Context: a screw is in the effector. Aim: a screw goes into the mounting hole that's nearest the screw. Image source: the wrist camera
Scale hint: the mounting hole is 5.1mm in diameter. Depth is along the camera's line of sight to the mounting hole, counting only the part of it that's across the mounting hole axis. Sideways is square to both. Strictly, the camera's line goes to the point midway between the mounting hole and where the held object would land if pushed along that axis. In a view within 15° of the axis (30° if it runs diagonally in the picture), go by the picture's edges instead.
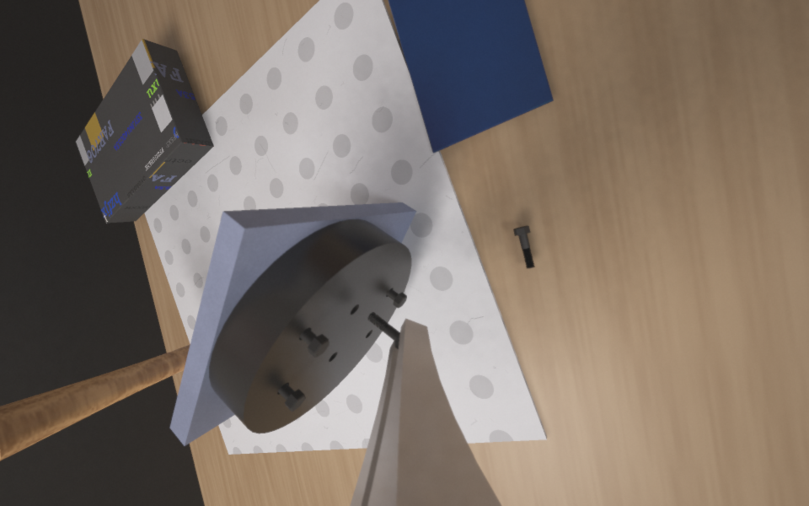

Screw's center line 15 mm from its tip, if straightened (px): (399, 338)
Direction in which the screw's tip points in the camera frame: [-0.76, -0.47, 0.45]
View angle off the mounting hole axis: 69 degrees
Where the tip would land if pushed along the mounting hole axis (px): (359, 307)
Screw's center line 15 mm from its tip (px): (398, 337)
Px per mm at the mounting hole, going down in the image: 2.6
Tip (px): (370, 315)
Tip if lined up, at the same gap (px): (366, 318)
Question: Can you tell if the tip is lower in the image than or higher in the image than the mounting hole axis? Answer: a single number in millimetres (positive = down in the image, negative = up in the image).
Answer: -2.0
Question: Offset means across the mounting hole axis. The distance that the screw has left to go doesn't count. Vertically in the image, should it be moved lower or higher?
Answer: Lower
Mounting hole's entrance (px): (354, 309)
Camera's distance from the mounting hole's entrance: 14.1 cm
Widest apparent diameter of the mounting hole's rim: 13 px
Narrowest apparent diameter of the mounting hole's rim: 4 px
